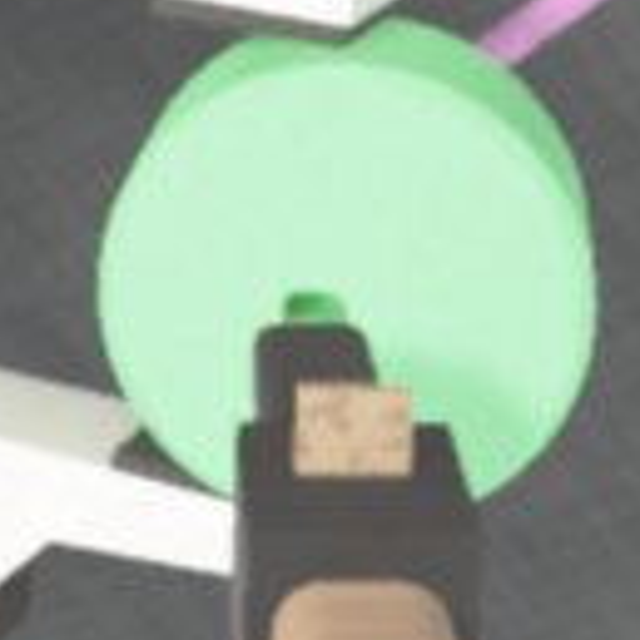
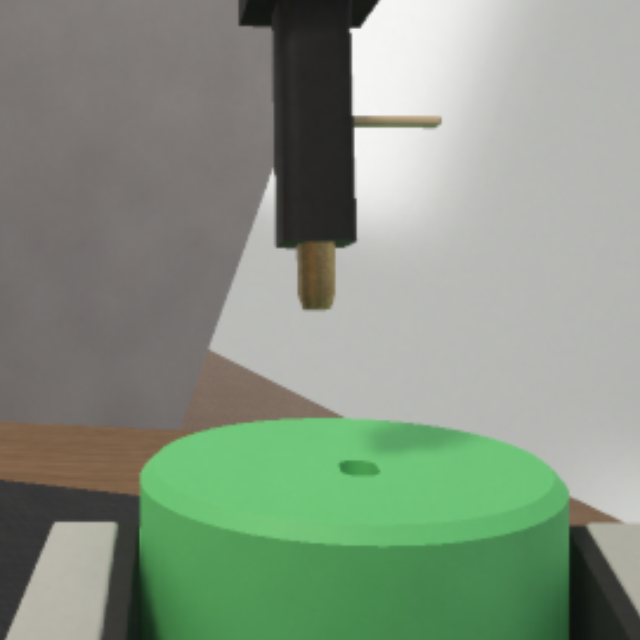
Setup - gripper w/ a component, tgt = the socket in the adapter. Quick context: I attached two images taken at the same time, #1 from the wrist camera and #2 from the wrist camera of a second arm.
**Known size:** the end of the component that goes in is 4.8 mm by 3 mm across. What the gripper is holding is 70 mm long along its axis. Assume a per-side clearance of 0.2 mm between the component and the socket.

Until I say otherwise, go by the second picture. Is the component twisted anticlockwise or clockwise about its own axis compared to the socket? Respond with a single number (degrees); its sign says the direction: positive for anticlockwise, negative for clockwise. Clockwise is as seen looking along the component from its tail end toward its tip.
4

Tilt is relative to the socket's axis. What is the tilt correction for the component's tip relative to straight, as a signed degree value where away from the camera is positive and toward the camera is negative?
+9°

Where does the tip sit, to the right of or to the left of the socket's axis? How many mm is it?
4 mm left

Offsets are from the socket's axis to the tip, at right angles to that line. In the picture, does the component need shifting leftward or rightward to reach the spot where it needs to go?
It needs shifting rightward.
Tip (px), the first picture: (304, 334)
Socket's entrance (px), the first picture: (314, 311)
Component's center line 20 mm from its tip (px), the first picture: (328, 464)
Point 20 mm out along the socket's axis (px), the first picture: (288, 423)
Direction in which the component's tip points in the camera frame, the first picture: [0.00, -0.25, 0.97]
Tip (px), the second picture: (316, 309)
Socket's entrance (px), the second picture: (358, 468)
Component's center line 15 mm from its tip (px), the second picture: (313, 136)
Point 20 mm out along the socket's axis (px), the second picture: (358, 232)
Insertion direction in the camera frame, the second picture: [0.00, 1.00, -0.01]
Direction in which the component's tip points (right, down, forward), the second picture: [0.01, 0.99, -0.16]
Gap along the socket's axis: 13 mm
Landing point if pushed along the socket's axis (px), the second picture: (316, 467)
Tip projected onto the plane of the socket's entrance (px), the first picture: (320, 266)
